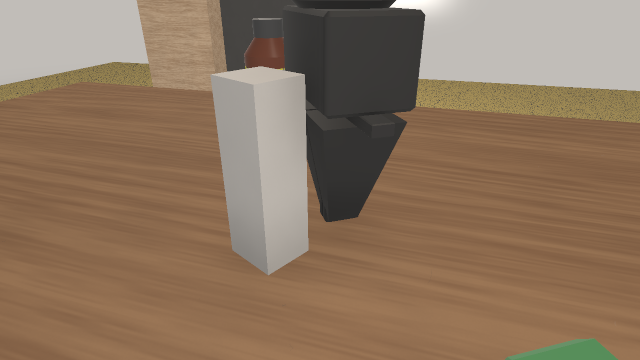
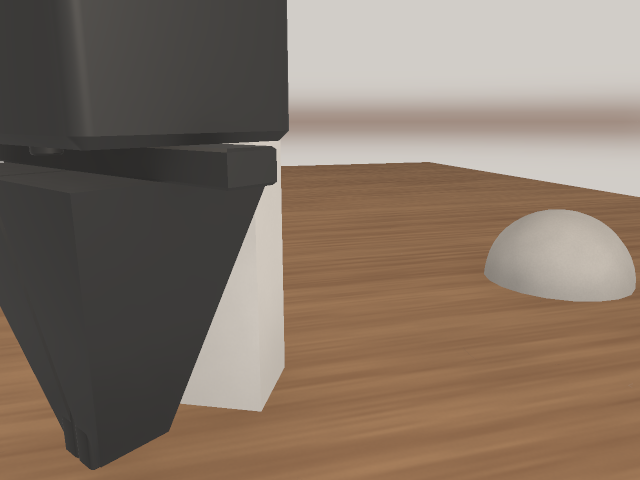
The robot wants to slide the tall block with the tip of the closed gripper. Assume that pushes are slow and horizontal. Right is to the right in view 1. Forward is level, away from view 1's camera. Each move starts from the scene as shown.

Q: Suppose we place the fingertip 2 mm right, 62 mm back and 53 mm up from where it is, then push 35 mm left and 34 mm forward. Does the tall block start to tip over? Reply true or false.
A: true

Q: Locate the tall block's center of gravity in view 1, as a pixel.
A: (264, 171)

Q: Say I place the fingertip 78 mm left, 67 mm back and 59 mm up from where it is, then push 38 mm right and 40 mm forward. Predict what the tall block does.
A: It starts to tip over.

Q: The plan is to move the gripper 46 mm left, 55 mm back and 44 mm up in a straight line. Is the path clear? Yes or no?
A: No

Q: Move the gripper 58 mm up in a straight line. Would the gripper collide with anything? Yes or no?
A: No

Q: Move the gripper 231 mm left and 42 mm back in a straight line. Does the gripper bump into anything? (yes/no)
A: yes
